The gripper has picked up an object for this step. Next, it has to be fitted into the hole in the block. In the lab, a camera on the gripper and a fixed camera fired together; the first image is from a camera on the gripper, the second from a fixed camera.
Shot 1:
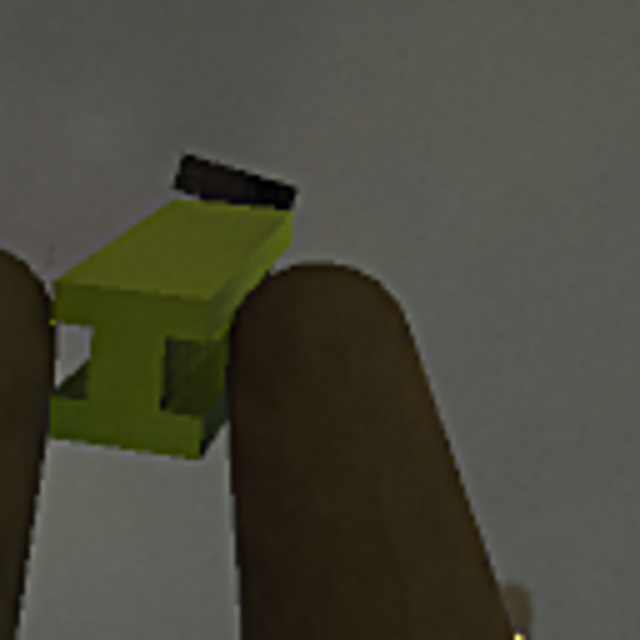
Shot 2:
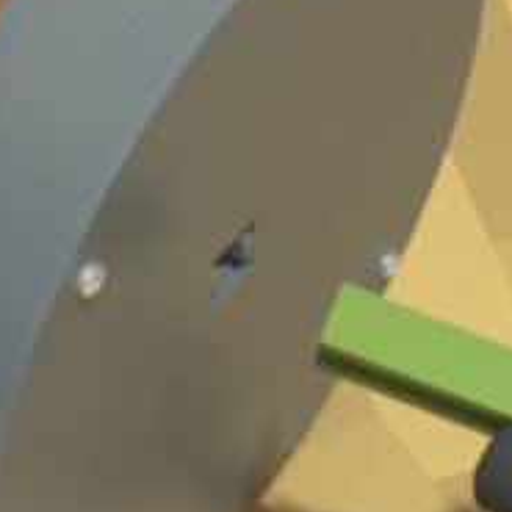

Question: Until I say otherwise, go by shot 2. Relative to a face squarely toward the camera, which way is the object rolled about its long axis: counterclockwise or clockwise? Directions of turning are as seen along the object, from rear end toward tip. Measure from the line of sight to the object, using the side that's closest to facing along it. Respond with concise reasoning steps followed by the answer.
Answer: Across its tip, its midline runs from (315, 354) to (340, 296)
Square to the camera, that would run from (315, 357) to (340, 292)
So it's rolled about 24° clockwise
Answer: clockwise
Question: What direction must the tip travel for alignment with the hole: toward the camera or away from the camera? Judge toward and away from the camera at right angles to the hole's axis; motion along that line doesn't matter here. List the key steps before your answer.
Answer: Shot 2: tip at (328, 324), hole at (232, 265)
Shot 1: tip at (229, 264), hole at (223, 224)
Let g be the gap along the axis, d the offset away from shot 2's camera, and s the offset downward in shot 2
s ≈ 0.9 mm
In shot 2 it looks 17.1 mm out along the axis: 0.94 g + 0.33 d = 17.1
In shot 1 it looks 3.4 mm out along the axis: 0.33 g - 0.91 d - 0.24 s = 3.4
Solving: g = 17.4 mm, d = 2.3 mm
Answer: toward
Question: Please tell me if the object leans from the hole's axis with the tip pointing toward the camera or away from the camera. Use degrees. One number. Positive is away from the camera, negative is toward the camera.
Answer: -13
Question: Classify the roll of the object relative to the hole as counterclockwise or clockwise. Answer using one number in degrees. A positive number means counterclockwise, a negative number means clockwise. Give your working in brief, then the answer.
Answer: Across its tip, its midline runs from (315, 354) to (340, 296)
Matched to the hole, that would run from (316, 349) to (339, 300)
So it's rolled about 14° counterclockwise
Answer: +14
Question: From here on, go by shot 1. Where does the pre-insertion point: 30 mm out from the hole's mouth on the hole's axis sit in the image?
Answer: (234, 349)
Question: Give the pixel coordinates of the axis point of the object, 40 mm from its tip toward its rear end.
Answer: (126, 369)
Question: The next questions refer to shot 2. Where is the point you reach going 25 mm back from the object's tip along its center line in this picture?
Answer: (482, 385)
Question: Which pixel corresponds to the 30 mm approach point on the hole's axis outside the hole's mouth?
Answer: (398, 356)
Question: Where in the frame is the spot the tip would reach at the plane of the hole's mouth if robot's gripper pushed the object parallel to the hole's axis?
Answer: (234, 272)
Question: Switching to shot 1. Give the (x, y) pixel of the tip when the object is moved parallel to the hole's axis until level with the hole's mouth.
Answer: (224, 200)
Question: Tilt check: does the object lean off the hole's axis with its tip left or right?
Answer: right
